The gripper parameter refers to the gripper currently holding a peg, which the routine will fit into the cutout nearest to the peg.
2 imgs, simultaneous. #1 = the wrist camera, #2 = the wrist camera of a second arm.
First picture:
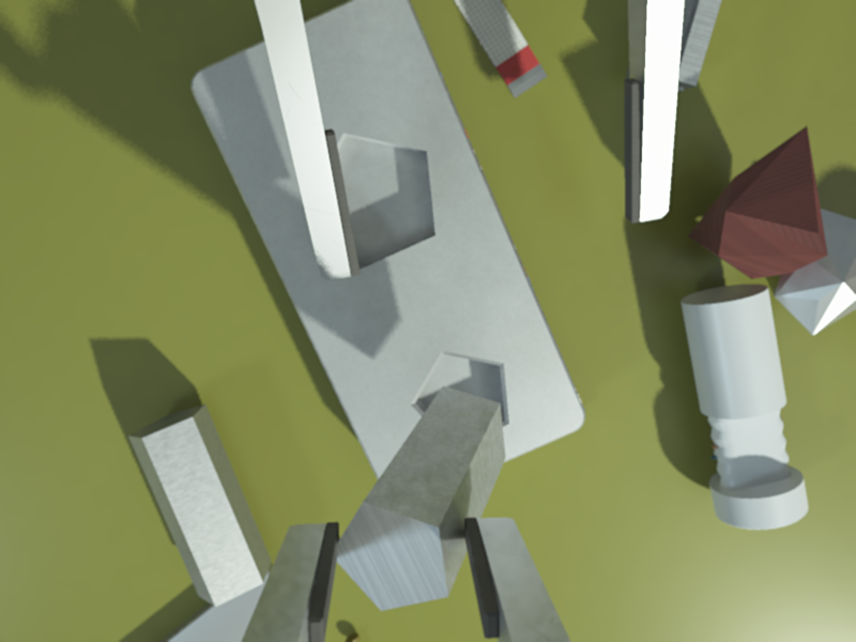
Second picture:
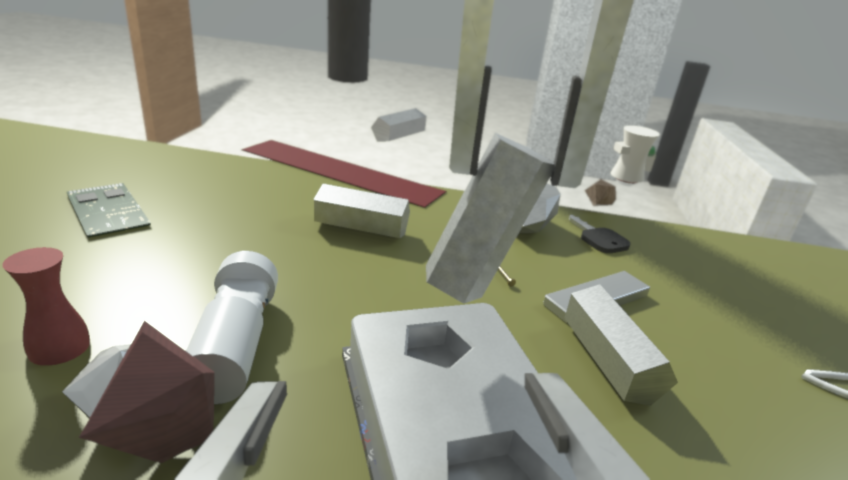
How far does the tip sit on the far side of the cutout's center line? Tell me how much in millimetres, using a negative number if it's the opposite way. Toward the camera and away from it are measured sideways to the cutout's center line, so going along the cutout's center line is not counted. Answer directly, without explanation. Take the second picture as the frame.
1.0
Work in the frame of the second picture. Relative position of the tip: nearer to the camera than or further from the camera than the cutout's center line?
further
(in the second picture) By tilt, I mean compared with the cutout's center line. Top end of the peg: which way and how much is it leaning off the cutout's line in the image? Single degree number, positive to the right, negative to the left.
19°
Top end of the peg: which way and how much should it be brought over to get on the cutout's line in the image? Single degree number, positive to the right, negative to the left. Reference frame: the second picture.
-19°
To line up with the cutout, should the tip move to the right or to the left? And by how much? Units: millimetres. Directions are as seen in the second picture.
left, 2.0 mm
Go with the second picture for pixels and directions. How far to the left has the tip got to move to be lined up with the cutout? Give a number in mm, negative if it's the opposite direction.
2.0
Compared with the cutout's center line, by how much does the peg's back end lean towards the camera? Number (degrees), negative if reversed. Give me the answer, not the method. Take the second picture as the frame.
-10
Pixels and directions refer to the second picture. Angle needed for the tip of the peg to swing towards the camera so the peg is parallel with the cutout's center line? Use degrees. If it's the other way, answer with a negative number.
-10
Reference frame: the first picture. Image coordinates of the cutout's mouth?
(463, 398)
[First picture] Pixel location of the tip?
(463, 429)
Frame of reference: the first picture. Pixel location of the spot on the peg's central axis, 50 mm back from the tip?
(393, 555)
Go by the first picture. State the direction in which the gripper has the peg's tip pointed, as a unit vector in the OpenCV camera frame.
[0.29, -0.31, 0.91]
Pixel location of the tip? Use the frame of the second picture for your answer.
(451, 284)
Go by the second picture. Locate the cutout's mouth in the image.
(437, 342)
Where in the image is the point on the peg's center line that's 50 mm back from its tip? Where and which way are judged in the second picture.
(523, 152)
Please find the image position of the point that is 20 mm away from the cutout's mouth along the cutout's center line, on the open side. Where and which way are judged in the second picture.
(443, 296)
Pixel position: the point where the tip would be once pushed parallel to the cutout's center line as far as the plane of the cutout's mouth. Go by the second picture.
(442, 341)
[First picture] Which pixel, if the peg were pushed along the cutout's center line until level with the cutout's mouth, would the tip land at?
(456, 402)
